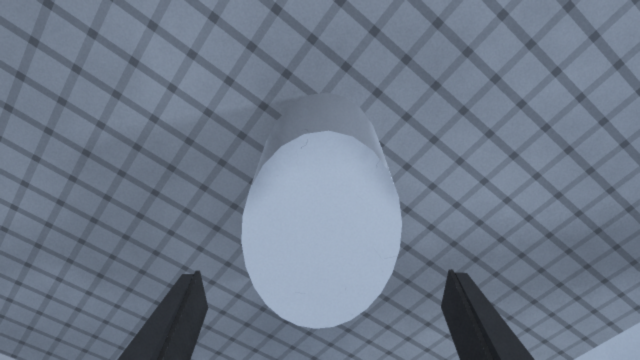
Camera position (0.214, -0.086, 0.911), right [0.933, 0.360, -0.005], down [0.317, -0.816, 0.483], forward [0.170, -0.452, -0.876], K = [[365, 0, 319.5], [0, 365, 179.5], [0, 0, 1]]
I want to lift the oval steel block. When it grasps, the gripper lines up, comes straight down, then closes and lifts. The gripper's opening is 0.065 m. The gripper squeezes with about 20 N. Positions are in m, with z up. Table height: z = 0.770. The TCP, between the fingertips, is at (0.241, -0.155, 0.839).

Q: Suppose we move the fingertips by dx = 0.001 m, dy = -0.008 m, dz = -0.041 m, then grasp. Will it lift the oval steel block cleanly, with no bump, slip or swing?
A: Yes.

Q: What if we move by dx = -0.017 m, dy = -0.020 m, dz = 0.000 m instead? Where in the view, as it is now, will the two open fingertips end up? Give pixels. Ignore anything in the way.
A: (133, 320) and (358, 319)
